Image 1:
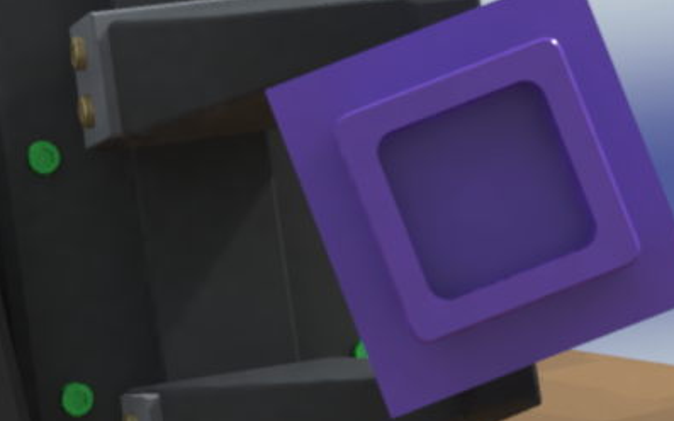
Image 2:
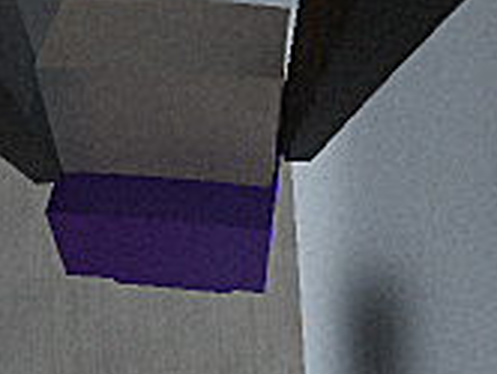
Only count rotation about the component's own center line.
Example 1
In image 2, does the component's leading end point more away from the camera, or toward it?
away

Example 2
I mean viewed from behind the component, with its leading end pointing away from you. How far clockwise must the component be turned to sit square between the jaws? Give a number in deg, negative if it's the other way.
-13

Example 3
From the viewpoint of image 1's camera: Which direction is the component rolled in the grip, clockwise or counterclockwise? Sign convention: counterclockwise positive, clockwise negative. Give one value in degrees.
13

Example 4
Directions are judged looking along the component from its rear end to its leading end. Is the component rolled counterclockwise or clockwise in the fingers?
clockwise

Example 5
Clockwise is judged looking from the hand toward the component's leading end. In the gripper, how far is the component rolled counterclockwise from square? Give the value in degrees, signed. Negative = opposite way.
-13
